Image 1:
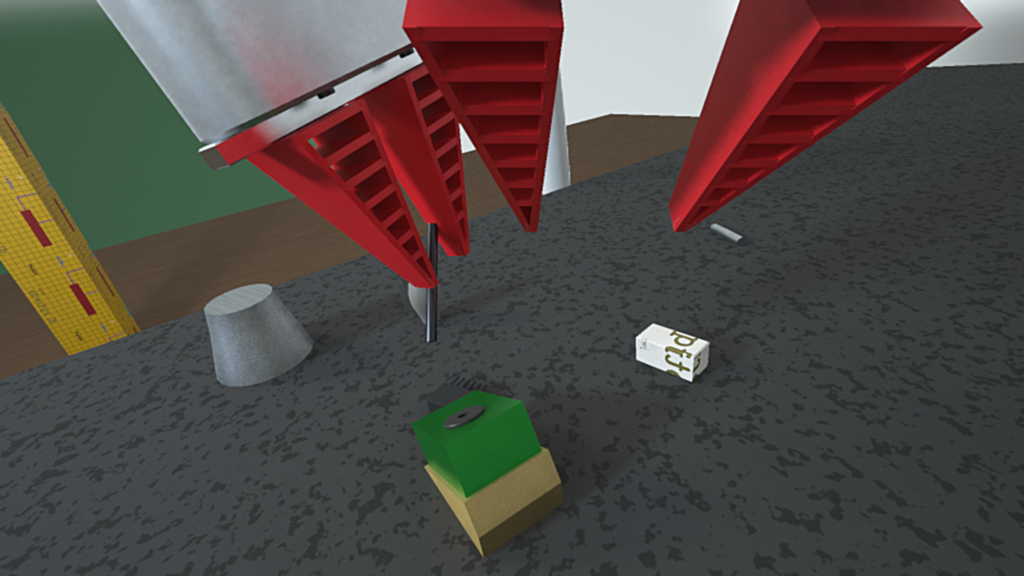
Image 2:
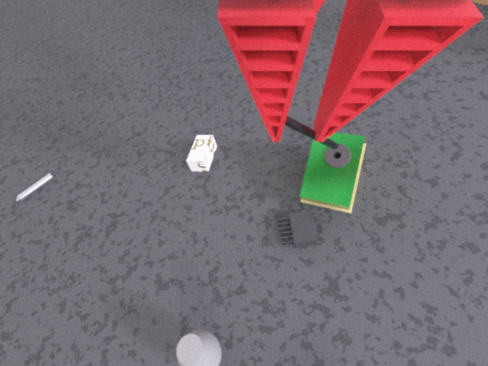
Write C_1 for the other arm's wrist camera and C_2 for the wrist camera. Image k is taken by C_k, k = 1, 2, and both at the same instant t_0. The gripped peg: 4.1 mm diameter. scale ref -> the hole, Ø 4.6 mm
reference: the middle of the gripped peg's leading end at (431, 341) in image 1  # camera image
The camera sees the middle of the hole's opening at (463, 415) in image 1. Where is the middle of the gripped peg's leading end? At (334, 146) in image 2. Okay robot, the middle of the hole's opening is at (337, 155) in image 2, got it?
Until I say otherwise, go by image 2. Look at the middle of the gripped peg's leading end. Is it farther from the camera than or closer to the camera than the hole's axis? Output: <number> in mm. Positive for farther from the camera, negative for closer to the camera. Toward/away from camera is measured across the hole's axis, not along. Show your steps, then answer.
Image 2: tip at (334, 146), hole at (337, 155)
Image 1: tip at (431, 341), hole at (463, 415)
Let g be the gap along the axis, d the offset away from image 2's camera, and s the offset to the right in image 2
s ≈ -1.0 mm
In image 2 it looks 5.2 mm out along the axis: 0.27 g + 0.96 d + 0.01 s = 5.2
In image 1 it looks 29.2 mm out along the axis: 0.96 g - 0.23 d - 0.14 s = 29.2
Solving: g = 29.6 mm, d = -2.9 mm
Answer: -2.9

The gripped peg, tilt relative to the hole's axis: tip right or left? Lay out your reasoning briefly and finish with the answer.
Tip at (334, 146)
30 mm back along its center line: (304, 129)
If it were straight, that would be at (332, 125)
The difference has a component of 29.0 px left
At about 2.26 px/mm, that's 29.0 / 2.26 = 12.8 mm
Its rear end leans asin(12.8 / 30) = 25° that way, so its tip points right
Answer: right
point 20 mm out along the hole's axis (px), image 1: (442, 365)
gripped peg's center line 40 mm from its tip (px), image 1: (432, 238)
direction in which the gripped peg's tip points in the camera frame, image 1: [0.02, 0.98, -0.19]
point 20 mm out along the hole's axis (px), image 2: (336, 145)
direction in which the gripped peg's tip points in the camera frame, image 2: [0.72, 0.17, 0.68]
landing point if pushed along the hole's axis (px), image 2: (336, 159)
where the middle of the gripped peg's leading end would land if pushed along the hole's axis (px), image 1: (460, 413)

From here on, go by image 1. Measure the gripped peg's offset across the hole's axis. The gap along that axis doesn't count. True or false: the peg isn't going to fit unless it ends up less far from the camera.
True

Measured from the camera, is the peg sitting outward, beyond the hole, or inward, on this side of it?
Outward
